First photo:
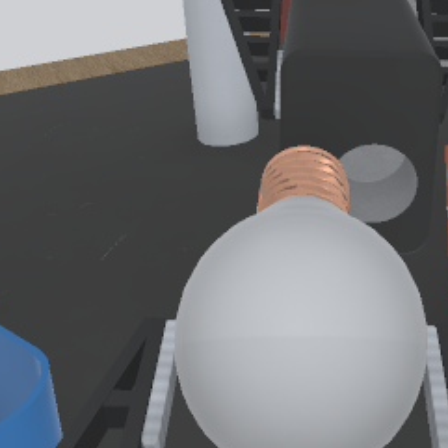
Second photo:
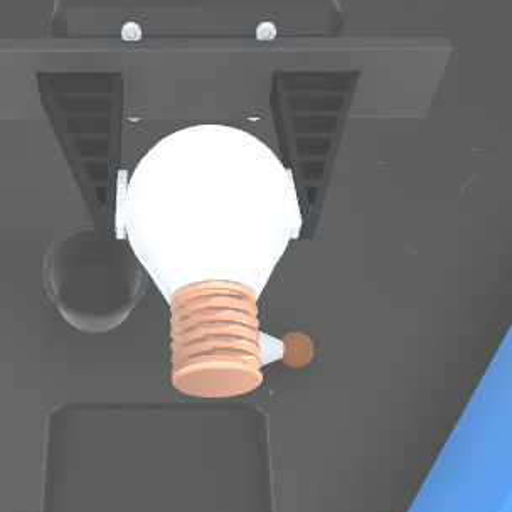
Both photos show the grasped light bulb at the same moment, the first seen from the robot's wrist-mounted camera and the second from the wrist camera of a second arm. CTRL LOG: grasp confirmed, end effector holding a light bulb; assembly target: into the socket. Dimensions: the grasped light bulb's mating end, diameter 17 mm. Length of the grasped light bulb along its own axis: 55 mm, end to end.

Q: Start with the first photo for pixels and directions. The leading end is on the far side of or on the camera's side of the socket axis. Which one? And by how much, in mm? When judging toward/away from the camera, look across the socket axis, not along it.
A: camera's side, 7.0 mm
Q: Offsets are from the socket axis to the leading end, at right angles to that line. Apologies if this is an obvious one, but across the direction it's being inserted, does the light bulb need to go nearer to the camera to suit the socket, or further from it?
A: further
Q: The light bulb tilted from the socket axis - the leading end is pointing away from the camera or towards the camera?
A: towards
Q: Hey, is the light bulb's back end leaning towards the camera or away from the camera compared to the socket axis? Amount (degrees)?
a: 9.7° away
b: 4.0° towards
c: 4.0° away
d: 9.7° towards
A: c
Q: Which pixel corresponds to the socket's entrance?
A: [373, 184]
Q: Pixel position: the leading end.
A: [304, 181]
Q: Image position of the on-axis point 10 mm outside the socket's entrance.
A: [377, 210]
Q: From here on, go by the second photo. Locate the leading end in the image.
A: [217, 383]
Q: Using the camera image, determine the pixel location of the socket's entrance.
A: [138, 441]
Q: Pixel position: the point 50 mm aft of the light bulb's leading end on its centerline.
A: [206, 167]
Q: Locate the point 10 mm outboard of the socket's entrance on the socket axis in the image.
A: [139, 389]
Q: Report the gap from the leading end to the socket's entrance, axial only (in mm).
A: 9.5 mm
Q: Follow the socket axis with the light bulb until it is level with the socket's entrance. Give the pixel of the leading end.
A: [219, 435]
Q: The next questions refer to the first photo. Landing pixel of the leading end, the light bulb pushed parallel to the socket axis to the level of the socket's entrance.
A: [305, 158]
